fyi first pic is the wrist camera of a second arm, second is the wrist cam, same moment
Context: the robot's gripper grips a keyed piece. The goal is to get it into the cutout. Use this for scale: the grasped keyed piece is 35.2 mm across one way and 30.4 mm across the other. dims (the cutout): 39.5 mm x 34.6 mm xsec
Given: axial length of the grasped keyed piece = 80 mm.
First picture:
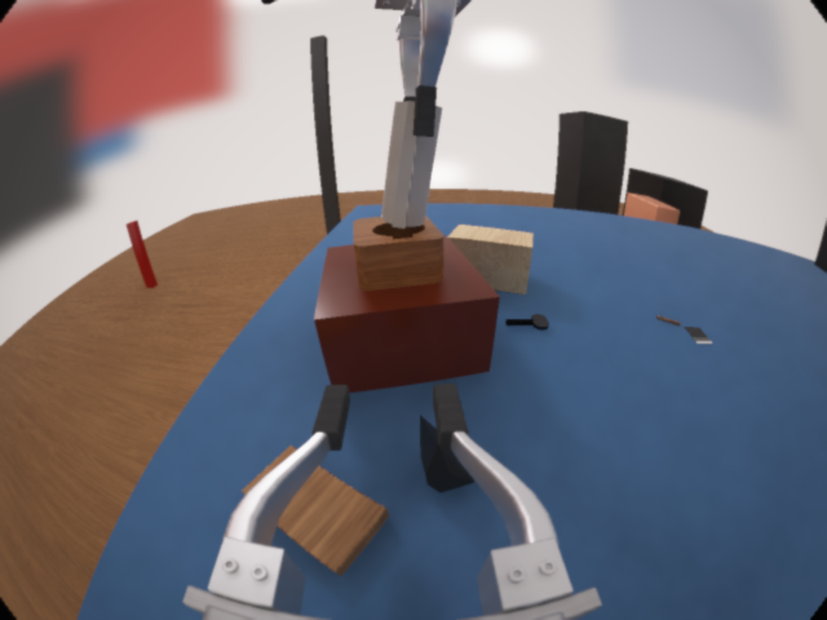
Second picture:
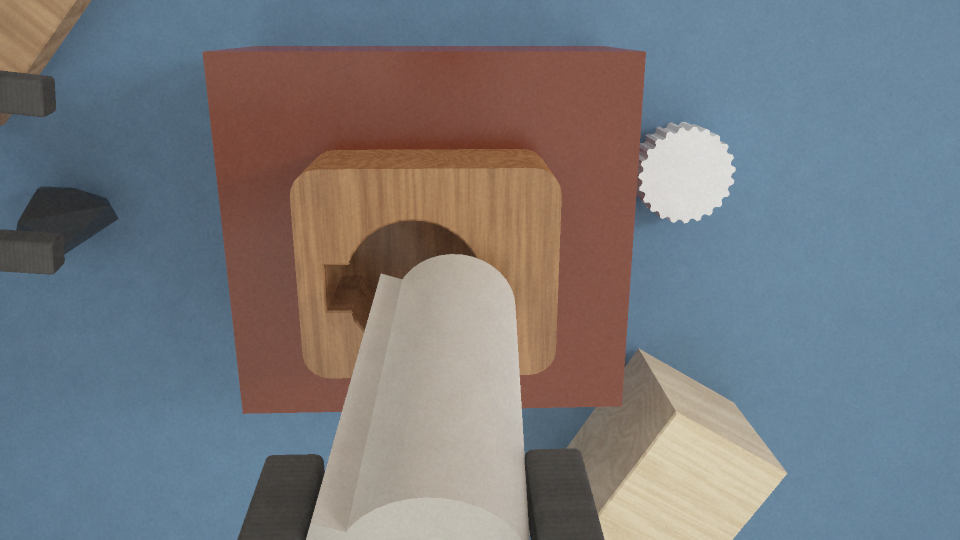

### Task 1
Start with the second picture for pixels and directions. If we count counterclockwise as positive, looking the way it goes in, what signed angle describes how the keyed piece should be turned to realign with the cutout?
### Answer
17°

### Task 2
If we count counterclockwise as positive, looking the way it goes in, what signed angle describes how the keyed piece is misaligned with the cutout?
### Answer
-17°

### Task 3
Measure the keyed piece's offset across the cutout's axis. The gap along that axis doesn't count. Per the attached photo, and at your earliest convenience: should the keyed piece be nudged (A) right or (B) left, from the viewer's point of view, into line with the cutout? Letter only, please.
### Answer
B

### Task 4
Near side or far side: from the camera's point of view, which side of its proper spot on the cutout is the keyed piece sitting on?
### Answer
Far side

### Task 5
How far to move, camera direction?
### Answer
4.0 mm toward the camera.

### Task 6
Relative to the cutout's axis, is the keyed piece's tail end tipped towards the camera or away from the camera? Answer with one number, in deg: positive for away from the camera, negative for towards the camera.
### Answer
9

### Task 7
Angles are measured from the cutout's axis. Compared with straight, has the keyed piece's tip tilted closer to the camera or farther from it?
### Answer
Closer to the camera.

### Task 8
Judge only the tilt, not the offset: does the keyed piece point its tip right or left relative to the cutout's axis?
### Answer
Right

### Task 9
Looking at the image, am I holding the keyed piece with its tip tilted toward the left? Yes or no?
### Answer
No
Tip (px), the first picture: (402, 219)
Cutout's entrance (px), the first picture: (398, 228)
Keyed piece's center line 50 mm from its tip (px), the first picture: (412, 148)
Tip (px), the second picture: (454, 308)
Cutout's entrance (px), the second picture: (413, 287)
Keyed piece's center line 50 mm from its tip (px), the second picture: (443, 441)
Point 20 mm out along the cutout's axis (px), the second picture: (410, 317)
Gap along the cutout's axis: 3.1 mm
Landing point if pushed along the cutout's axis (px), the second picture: (454, 304)
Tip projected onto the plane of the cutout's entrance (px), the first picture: (403, 223)

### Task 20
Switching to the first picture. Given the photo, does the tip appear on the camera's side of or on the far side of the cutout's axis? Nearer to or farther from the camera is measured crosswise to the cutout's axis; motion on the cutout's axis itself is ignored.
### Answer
Far side

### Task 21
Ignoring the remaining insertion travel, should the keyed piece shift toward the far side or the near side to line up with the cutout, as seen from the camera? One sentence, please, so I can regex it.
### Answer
It should shift toward the near side.
